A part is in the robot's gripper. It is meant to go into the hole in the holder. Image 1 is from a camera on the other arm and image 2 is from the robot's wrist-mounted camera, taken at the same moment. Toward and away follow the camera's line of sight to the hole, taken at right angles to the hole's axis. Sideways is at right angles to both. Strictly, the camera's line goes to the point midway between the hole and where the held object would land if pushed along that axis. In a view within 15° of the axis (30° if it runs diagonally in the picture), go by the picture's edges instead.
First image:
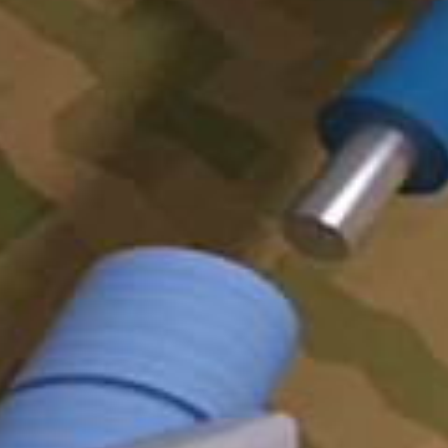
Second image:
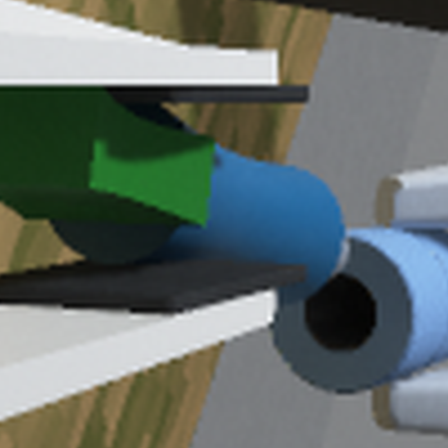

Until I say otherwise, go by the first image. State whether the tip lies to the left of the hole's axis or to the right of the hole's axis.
Right

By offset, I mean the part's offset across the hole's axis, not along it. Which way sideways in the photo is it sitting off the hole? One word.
right

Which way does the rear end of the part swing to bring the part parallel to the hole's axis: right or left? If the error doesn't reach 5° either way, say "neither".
Left
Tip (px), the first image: (314, 238)
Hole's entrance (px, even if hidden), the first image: (192, 308)
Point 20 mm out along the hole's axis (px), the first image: (297, 129)
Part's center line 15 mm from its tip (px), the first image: (409, 115)
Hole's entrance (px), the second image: (340, 313)
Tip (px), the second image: (318, 249)
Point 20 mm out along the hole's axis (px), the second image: (263, 332)
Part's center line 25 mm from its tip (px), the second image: (215, 213)
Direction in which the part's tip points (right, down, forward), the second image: [0.36, 0.21, 0.91]
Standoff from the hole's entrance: 7.1 mm
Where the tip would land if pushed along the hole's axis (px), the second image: (344, 245)
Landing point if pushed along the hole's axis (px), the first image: (278, 307)

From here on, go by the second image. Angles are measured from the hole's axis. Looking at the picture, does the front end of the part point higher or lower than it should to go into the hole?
lower
